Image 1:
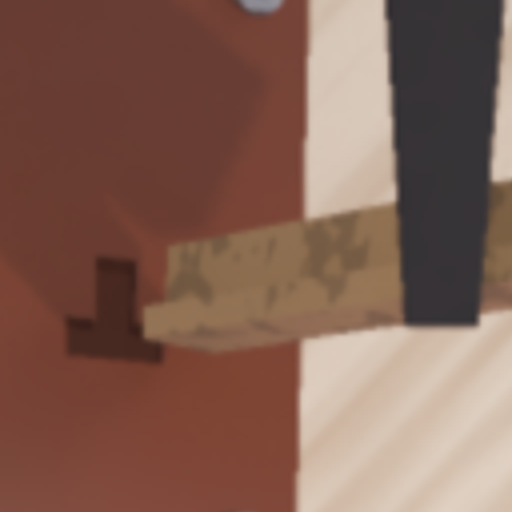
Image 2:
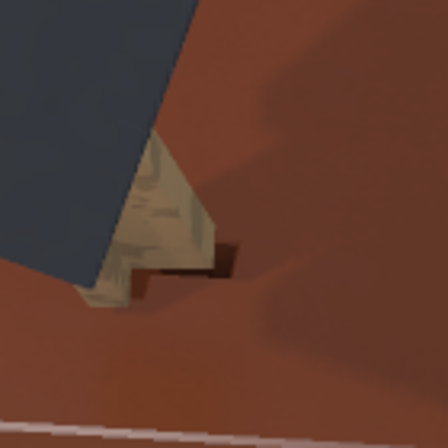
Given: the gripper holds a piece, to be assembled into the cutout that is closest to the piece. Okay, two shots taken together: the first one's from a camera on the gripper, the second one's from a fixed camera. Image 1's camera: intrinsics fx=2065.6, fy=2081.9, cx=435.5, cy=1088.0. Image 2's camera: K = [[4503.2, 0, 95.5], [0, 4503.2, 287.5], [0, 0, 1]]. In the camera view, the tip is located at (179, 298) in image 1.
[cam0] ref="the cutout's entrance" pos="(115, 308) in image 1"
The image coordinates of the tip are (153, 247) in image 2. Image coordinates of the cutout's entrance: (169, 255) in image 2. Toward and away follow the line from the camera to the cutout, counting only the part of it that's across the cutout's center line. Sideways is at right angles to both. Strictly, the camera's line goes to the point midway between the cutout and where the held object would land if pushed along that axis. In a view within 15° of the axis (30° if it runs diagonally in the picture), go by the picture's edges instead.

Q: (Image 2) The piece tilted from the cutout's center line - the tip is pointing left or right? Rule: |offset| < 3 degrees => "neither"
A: Right
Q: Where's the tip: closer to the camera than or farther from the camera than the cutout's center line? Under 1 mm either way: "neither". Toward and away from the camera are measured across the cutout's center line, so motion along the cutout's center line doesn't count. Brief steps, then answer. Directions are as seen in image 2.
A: Image 2: tip at (153, 247), cutout at (169, 255)
Image 1: tip at (179, 298), cutout at (115, 308)
Let g be the gap along the axis, d the offset away from image 2's camera, and s the offset to the right in image 2
s ≈ -1.1 mm
In image 2 it looks 0.7 mm out along the axis: 0.76 g + 0.65 d = 0.7
In image 1 it looks 3.8 mm out along the axis: 0.28 g - 0.59 d + 0.76 s = 3.8
Solving: g = 5.4 mm, d = -5.3 mm
Final answer: Closer
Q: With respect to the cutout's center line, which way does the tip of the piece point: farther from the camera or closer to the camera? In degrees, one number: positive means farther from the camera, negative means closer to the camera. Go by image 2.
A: 31
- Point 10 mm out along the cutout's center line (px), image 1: (129, 280)
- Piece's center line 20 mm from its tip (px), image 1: (325, 272)
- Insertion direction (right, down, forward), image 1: [-0.27, -0.10, 0.96]
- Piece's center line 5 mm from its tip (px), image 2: (139, 226)
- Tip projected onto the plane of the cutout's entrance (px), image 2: (159, 305)
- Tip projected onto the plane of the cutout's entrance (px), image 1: (170, 312)
